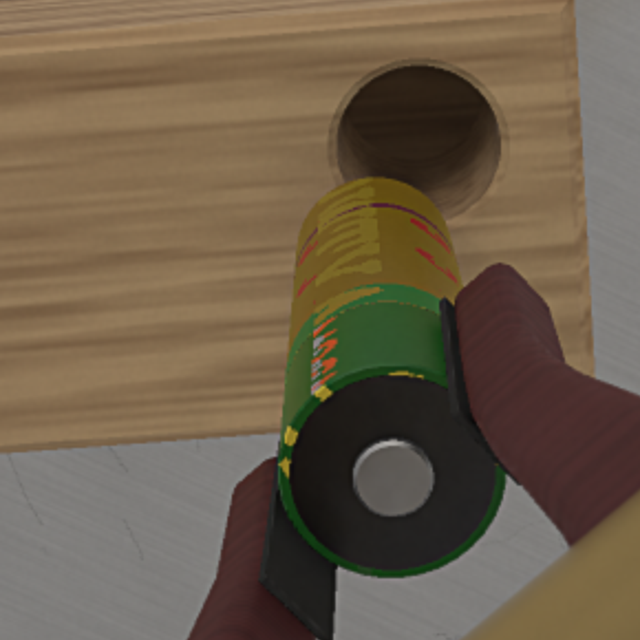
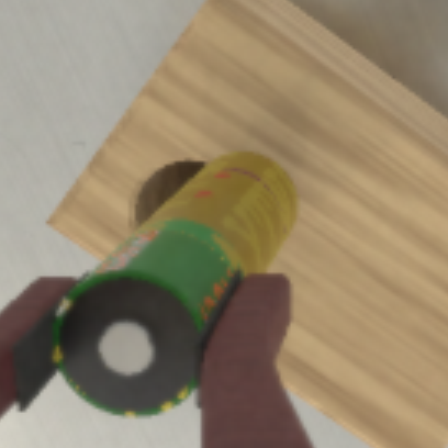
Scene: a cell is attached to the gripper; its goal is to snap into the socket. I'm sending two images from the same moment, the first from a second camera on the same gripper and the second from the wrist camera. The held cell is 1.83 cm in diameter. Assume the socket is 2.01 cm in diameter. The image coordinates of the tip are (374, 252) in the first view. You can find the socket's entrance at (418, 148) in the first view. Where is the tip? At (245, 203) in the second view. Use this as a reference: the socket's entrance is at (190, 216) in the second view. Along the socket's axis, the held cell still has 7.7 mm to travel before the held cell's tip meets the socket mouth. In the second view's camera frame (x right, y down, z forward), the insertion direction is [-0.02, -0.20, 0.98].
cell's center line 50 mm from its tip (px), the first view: (387, 405)
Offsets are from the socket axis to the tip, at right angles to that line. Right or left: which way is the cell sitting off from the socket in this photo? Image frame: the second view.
right
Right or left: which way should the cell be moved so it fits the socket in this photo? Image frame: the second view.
left
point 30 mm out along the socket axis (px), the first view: (425, 215)
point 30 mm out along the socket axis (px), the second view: (147, 269)
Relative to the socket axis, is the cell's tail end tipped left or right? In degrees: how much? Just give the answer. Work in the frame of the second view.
left, 2°
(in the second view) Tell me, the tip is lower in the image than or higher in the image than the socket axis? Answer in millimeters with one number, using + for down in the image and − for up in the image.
-4.4
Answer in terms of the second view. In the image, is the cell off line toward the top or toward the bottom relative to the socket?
Toward the top
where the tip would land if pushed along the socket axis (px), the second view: (252, 192)
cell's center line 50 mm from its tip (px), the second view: (164, 301)
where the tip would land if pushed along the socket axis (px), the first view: (374, 234)
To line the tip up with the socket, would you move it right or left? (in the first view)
right
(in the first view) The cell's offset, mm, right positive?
-5.3 mm
